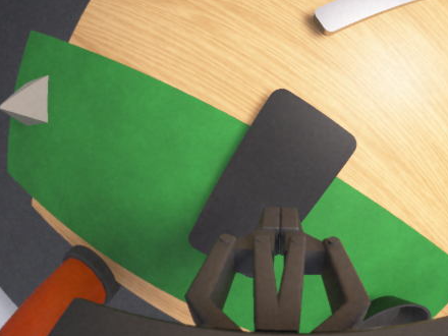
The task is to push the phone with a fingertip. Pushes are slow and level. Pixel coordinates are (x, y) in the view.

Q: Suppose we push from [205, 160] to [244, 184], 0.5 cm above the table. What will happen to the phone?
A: It slides along with almost no turn.
